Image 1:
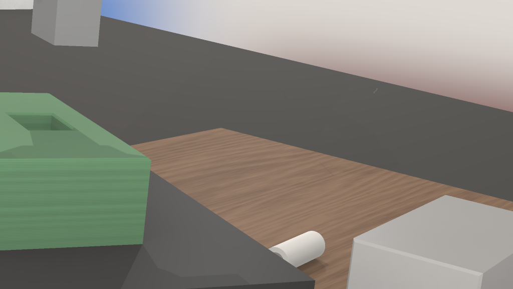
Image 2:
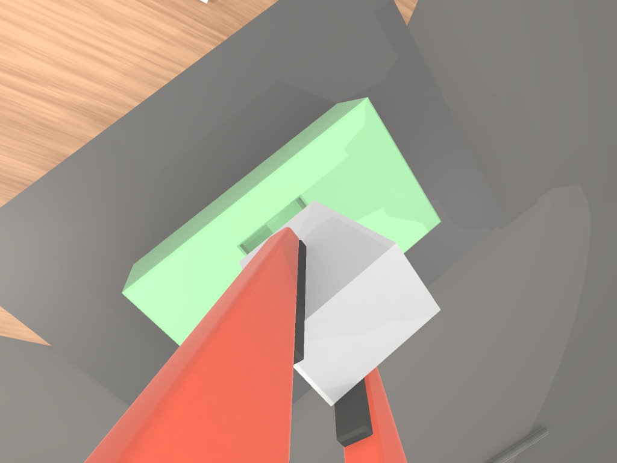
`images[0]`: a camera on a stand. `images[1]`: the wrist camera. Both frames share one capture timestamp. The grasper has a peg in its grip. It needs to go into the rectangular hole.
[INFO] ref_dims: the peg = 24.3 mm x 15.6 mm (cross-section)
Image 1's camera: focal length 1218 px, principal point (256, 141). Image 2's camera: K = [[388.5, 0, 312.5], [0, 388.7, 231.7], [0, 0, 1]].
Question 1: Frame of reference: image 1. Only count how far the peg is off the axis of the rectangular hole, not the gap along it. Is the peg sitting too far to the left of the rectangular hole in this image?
No
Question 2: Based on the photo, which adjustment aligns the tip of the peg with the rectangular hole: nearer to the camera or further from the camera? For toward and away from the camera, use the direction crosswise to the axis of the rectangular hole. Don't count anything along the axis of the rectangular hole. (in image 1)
nearer
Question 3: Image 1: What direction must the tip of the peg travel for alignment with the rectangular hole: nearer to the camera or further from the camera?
nearer
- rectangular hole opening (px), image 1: (41, 121)
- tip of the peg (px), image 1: (63, 39)
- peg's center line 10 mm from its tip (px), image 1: (66, 10)
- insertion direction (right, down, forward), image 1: [-0.12, 0.97, 0.21]
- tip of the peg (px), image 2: (295, 252)
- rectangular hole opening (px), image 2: (285, 240)
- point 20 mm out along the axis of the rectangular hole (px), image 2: (301, 257)
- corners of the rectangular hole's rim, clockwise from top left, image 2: (239, 246), (300, 197), (328, 234), (270, 281)
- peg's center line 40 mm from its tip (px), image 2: (358, 322)
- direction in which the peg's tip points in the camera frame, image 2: [-0.30, -0.24, 0.92]
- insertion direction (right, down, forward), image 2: [-0.30, -0.23, 0.93]
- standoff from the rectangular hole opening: 28.7 mm
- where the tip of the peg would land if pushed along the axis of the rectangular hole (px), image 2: (272, 228)
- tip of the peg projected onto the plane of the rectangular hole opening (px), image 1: (57, 120)
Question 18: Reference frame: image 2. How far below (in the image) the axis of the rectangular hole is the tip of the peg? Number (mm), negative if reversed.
-4.4
